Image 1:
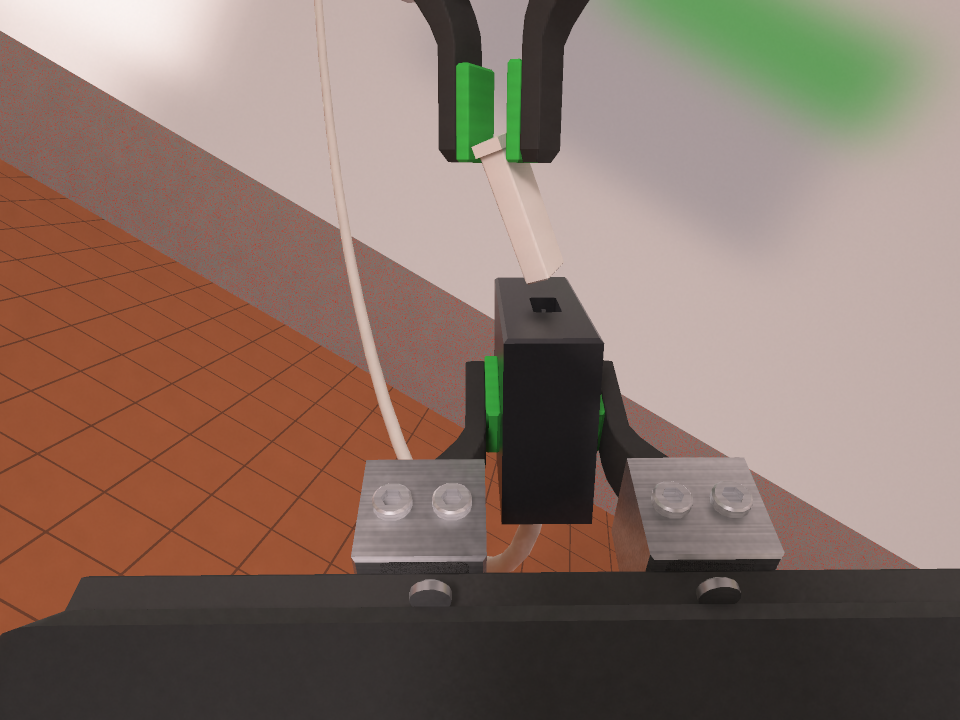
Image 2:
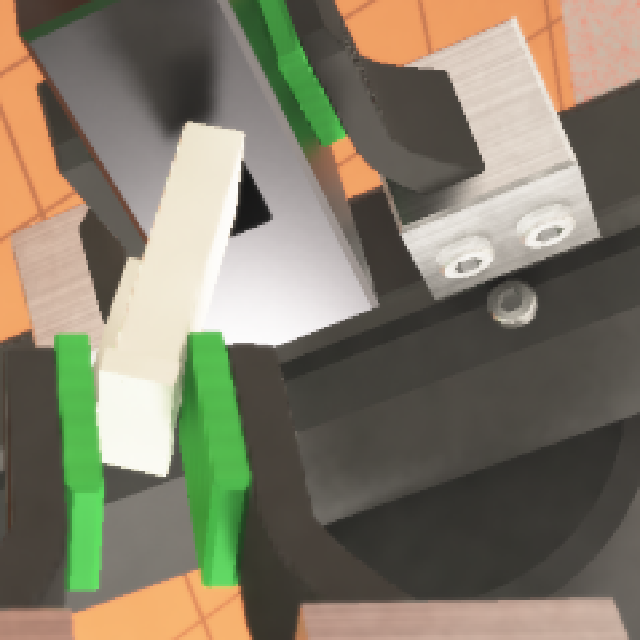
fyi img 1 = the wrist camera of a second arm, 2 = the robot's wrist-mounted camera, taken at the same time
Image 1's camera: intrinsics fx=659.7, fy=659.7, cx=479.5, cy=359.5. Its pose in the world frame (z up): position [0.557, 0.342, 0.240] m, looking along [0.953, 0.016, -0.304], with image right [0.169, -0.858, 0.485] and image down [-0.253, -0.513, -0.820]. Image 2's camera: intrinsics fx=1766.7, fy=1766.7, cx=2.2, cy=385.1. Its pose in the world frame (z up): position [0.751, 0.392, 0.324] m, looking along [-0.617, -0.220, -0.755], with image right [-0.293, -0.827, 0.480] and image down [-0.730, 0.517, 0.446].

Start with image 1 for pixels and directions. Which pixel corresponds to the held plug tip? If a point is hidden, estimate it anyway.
(545,273)

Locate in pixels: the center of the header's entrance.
(545,304)

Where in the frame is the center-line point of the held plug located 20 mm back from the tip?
(507,165)

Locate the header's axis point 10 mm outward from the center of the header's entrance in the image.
(547,246)

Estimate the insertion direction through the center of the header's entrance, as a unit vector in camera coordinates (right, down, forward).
[0.00, 0.94, 0.35]

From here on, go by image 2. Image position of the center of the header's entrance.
(226,191)

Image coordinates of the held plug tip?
(211,166)

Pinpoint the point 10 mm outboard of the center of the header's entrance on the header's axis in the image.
(244,275)

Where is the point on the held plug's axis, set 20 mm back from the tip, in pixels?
(150,368)

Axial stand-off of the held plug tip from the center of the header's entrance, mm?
4 mm

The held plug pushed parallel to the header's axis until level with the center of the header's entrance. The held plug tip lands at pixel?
(204,134)

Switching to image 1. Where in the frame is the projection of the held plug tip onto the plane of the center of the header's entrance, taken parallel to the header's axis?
(545,295)

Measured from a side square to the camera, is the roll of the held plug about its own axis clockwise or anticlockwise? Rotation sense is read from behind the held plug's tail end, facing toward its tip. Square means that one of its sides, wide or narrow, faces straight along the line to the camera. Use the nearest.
Clockwise

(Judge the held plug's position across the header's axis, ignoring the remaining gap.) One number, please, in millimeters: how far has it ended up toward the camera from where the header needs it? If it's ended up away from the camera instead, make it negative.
-6 mm

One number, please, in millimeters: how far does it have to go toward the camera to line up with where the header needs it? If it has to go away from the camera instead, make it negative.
+6 mm

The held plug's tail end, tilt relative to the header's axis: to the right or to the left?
Left

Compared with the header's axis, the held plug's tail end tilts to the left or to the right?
Left

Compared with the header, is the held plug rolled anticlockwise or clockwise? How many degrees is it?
Clockwise, 26.7°

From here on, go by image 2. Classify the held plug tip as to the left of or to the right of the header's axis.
Left

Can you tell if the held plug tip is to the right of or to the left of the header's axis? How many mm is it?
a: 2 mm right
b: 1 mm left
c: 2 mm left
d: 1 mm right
b
